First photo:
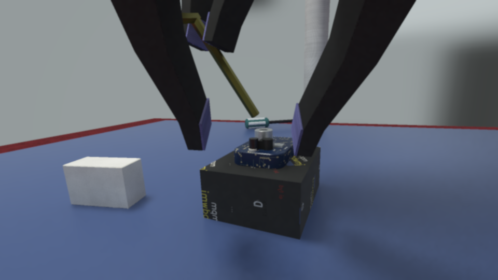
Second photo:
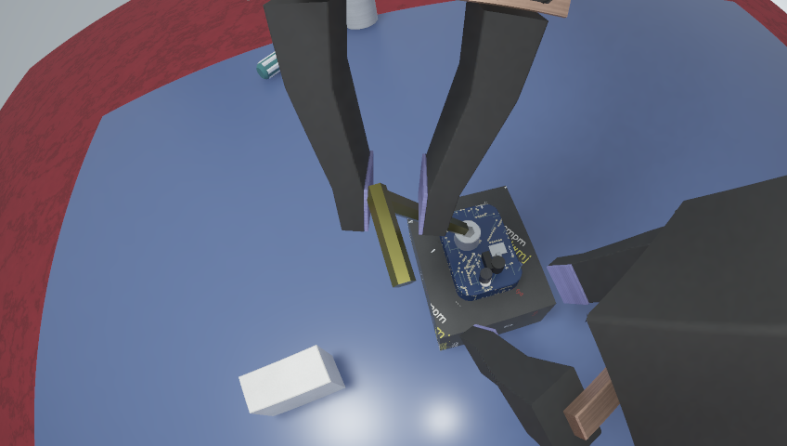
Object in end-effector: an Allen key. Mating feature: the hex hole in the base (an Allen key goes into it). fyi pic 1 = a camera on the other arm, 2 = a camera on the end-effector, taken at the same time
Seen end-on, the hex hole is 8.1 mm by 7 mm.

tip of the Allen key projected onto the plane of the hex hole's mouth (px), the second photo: [461, 239]
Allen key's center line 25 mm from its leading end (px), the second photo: [445, 222]
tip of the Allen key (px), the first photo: [255, 115]
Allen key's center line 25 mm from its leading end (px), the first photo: [238, 88]
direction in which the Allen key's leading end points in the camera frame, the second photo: [0.50, 0.15, 0.85]
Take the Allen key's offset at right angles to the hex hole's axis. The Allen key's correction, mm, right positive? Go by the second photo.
2.9 mm
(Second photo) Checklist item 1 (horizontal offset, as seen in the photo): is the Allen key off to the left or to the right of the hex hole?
Left
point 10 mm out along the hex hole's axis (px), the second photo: [468, 222]
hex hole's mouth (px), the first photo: [263, 129]
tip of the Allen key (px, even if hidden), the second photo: [462, 228]
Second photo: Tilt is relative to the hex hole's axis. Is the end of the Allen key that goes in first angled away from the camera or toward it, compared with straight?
away
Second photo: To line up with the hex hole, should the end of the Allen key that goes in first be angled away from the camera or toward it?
toward
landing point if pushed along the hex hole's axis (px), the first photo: [256, 130]
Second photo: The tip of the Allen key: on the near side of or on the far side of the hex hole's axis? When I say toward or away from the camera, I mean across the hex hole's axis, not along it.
near side
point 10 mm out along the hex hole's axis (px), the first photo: [263, 117]
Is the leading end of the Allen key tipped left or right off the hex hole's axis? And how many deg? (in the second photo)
19° right
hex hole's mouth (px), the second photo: [467, 231]
